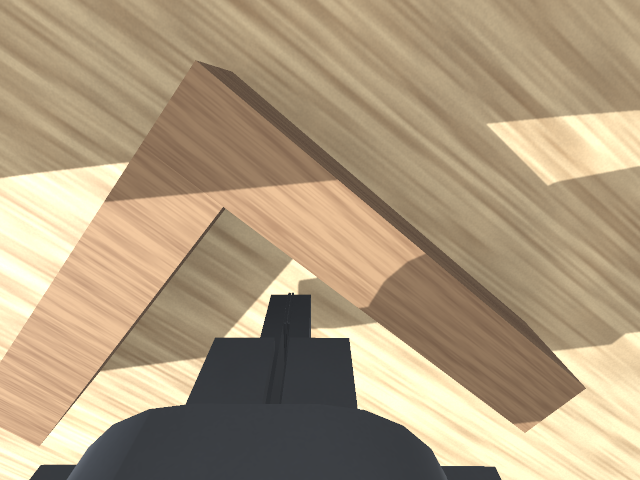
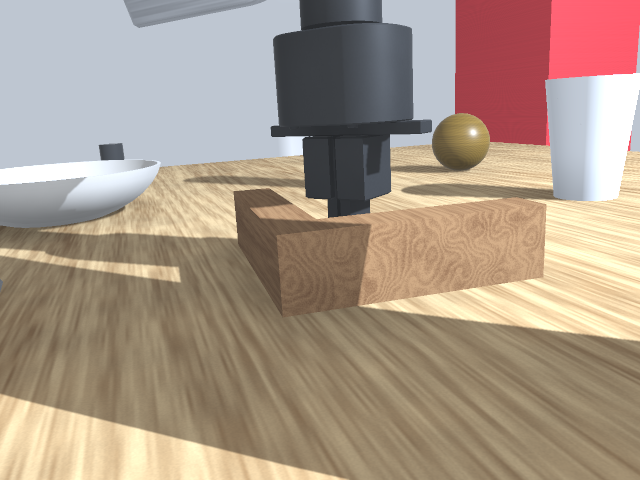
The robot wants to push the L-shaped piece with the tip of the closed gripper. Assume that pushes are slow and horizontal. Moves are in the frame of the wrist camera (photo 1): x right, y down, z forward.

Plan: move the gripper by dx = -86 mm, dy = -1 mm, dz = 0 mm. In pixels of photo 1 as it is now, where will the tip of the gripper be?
[53, 315]

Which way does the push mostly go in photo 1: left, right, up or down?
left

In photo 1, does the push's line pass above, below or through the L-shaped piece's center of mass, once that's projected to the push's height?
Below it

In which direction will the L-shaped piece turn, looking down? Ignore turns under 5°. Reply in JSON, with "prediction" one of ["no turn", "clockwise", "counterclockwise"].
{"prediction": "clockwise"}
